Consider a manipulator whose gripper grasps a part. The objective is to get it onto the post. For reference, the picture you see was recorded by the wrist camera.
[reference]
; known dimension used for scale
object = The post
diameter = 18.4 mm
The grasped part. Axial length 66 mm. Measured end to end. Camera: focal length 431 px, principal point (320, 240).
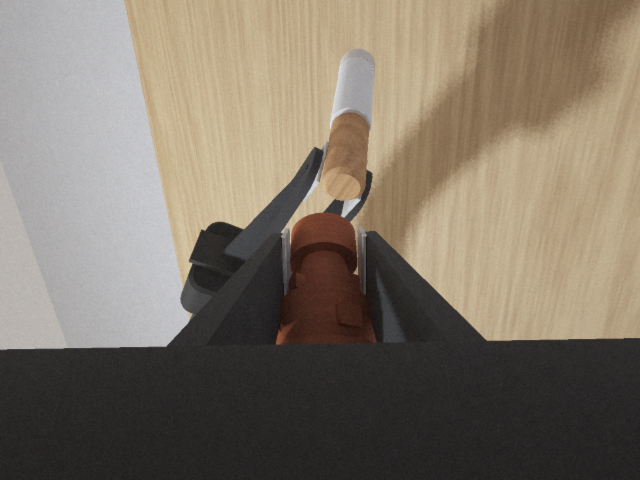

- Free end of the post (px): (343, 187)
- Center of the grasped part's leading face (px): (323, 234)
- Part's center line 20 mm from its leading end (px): (323, 277)
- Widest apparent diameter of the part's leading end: 64 px
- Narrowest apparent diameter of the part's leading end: 43 px
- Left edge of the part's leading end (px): (291, 233)
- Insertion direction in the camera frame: [0.11, -0.74, 0.66]
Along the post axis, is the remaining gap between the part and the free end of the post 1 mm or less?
No
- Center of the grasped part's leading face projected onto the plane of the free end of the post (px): (330, 187)
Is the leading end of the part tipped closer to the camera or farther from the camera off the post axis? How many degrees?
0.9° farther
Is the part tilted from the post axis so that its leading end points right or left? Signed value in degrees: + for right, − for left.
-7.0
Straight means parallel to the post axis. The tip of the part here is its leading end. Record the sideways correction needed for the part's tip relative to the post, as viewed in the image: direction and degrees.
Right, 7.0°
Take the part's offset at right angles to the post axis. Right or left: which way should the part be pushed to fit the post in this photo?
It should be pushed to the right.
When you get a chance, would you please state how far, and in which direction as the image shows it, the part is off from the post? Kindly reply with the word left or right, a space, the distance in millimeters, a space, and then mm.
left 5.3 mm
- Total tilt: 7.1°
